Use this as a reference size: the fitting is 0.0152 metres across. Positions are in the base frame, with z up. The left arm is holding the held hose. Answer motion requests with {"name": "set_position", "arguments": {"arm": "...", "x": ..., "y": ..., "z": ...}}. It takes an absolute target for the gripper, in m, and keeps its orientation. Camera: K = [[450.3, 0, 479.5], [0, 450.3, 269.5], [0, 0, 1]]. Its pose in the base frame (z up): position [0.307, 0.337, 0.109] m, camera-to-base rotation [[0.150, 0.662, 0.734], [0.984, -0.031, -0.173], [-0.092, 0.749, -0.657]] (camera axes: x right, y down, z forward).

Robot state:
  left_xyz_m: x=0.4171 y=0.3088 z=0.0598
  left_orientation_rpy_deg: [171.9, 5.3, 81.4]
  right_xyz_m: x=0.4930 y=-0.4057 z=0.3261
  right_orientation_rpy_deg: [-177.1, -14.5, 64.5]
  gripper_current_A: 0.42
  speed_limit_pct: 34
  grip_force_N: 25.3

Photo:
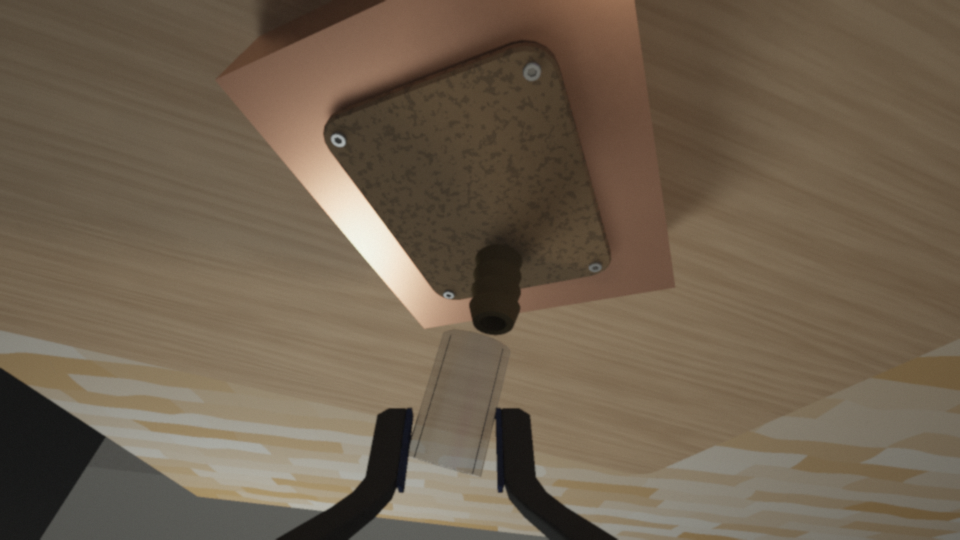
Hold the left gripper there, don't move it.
{"name": "set_position", "arguments": {"arm": "left", "x": 0.4171, "y": 0.3088, "z": 0.0598}}

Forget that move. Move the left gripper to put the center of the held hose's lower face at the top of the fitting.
{"name": "set_position", "arguments": {"arm": "left", "x": 0.4149, "y": 0.3135, "z": 0.0547}}
